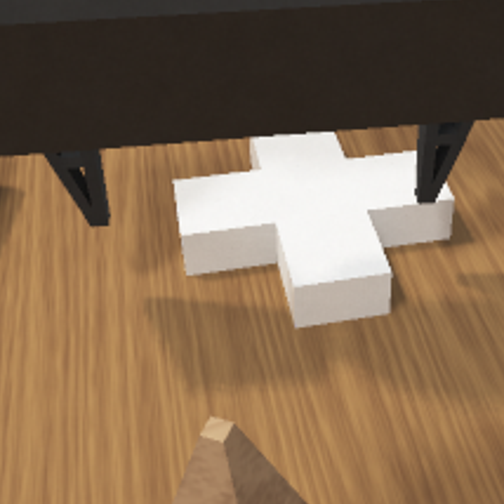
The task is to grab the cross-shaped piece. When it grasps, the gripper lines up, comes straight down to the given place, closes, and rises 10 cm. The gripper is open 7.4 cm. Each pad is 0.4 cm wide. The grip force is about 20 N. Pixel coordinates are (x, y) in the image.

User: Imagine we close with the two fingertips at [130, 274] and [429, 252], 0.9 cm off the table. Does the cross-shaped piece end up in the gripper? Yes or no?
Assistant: Yes
